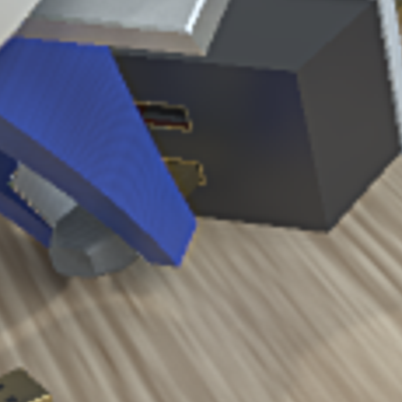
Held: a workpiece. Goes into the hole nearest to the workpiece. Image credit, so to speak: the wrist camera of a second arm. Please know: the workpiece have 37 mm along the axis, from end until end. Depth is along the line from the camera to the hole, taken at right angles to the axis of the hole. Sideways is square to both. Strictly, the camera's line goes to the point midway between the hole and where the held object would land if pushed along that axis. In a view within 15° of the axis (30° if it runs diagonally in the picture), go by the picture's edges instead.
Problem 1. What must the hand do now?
It's lined up and straight, so slide it straight in.
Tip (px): (174, 170)
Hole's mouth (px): (175, 170)
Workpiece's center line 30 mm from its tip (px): (92, 244)
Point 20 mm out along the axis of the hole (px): (122, 218)
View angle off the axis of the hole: 45 degrees
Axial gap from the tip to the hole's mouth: 0 mm
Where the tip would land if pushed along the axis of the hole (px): (174, 170)
